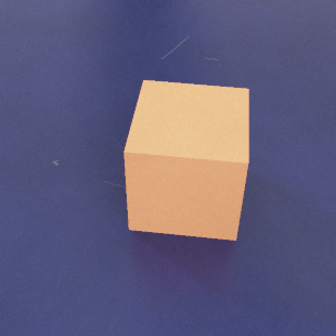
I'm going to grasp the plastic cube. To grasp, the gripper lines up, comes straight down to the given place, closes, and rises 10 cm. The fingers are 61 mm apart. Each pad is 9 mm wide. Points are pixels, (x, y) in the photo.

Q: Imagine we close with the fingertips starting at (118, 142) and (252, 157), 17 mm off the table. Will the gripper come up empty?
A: No.
